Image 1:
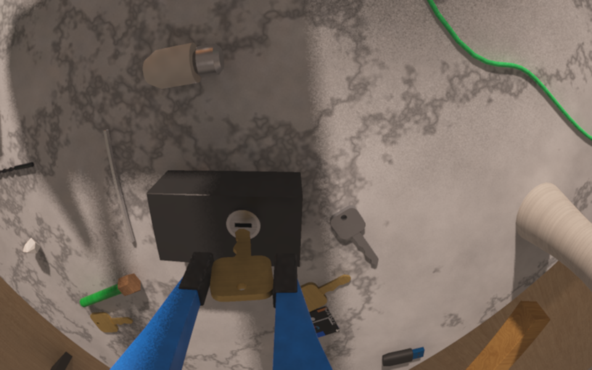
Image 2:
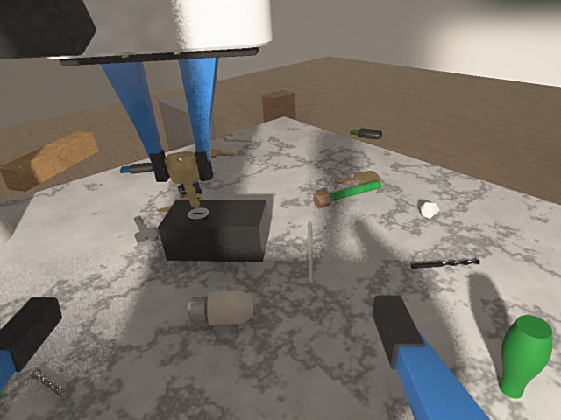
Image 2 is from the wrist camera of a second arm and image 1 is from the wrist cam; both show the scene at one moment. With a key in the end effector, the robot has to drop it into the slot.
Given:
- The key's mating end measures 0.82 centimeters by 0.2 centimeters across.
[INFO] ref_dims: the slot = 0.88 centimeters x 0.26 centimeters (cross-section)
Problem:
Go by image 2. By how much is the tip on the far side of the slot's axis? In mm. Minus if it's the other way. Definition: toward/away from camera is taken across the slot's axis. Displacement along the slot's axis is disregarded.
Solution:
-0.1

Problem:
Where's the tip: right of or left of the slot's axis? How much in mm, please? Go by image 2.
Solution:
Right, 0.2 mm

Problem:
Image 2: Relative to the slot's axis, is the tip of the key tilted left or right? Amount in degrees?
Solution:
Right, 7 degrees

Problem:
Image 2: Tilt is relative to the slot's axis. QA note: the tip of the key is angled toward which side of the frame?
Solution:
Right

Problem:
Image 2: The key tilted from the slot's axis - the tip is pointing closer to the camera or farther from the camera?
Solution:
Closer

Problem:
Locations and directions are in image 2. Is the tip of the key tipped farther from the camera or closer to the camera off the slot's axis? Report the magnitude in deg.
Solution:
Closer, 3 degrees
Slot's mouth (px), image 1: [243, 225]
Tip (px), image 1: [241, 230]
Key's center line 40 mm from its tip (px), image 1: [242, 283]
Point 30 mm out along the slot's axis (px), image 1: [234, 260]
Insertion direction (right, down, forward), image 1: [-0.01, -0.39, 0.92]
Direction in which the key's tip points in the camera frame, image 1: [-0.14, -0.39, 0.91]
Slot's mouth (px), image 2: [198, 213]
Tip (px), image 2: [197, 208]
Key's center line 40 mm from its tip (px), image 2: [181, 163]
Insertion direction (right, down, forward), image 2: [0.06, 0.86, 0.51]
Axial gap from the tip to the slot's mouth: 5.0 mm
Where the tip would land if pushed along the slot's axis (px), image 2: [198, 213]
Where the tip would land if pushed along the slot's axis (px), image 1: [242, 225]
